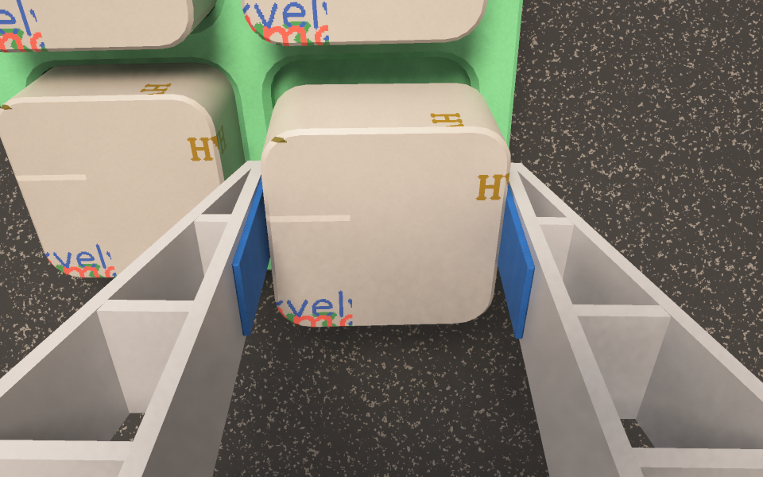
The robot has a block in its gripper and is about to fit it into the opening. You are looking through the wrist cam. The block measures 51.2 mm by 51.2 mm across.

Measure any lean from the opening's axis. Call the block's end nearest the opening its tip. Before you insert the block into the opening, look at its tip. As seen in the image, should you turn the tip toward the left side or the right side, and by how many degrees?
The right side, 3 degrees
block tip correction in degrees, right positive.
3
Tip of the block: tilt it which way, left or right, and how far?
3° to the right
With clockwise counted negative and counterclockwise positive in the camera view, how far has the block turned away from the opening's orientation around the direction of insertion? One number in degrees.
-2°
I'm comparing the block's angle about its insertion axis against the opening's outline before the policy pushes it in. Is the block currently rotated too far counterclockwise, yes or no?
No.
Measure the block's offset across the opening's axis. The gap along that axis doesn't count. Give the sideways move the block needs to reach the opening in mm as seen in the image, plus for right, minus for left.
-2 mm
